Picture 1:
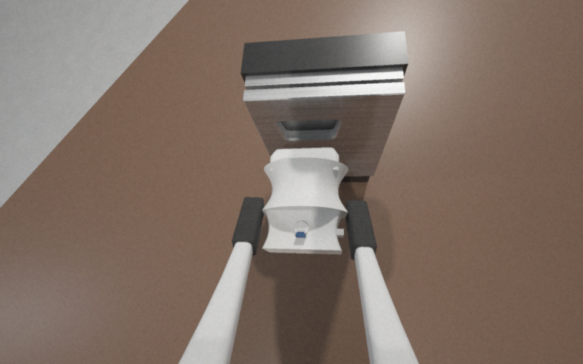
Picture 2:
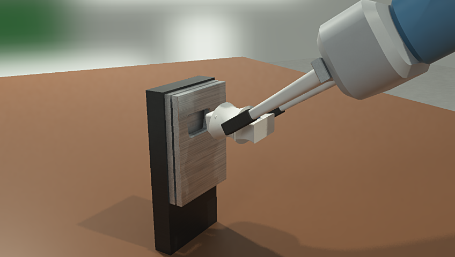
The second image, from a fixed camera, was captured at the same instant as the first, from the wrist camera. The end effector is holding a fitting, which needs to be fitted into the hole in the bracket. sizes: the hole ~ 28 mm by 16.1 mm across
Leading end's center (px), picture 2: [215, 119]
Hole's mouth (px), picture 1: [308, 130]
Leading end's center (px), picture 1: [305, 155]
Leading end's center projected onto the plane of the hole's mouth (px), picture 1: [306, 125]
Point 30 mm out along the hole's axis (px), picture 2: [233, 128]
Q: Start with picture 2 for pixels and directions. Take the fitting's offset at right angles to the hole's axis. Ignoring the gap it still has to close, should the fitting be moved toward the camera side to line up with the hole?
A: No
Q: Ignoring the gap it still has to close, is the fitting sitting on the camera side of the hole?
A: Yes
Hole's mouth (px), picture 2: [199, 122]
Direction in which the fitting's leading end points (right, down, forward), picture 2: [-0.84, -0.15, 0.52]
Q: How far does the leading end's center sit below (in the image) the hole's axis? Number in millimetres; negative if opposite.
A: -4.4
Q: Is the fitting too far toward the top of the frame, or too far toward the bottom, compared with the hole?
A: Too far toward the top
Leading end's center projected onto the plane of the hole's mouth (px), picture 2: [198, 116]
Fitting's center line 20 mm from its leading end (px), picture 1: [304, 200]
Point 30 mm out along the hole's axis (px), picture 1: [306, 192]
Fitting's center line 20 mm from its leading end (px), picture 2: [239, 123]
